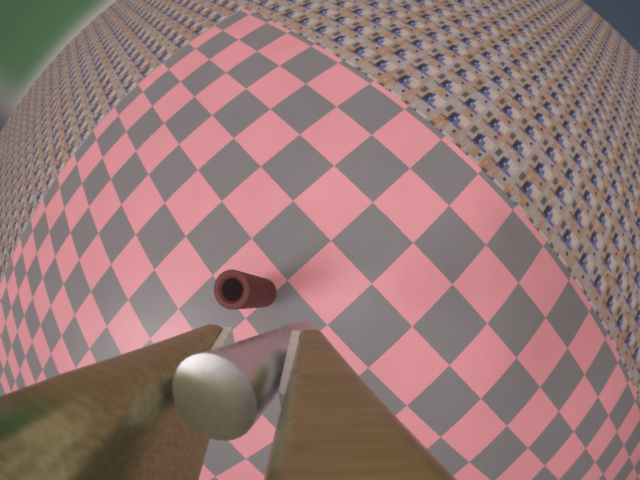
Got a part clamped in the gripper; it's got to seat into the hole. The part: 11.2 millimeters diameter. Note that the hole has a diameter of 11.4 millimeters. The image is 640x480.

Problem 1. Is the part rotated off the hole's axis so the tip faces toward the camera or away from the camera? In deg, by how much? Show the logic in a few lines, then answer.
If it were straight, the part would be seen about 11° from end-on
It's seen about 10° from end-on
Its back end leans 11 - 10 = 1° toward the camera, so its tip points away from the camera
Answer: away, 1°
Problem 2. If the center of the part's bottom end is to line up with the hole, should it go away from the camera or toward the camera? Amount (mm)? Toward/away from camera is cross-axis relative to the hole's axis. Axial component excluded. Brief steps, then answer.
Tip at [304, 333], hole at [230, 289]
Gap along the axis ≈ 18.1 mm
Pushed straight in, it lands at [310, 328]
Its miss has a component of 74.6 px toward the camera
Scale that way ≈ 2.08 px/mm
Offset = 74.6 / 2.08 = 35.9 mm
Answer: away, 35.9 mm
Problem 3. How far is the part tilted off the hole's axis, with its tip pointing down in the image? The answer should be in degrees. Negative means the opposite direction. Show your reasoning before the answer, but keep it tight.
Tip at [304, 333]
50 mm back along its center line: [270, 358]
If it were straight, that would be at [267, 361]
The difference has a component of 3.0 px up in the image
At about 4.63 px/mm, that's 3.0 / 4.63 = 0.6 mm
Its back end leans asin(0.6 / 50) = 1° that way, so its tip points down in the image
Answer: 1
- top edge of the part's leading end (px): [302, 319]
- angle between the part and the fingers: 27°
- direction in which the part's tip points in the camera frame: [0.05, 0.23, 0.97]
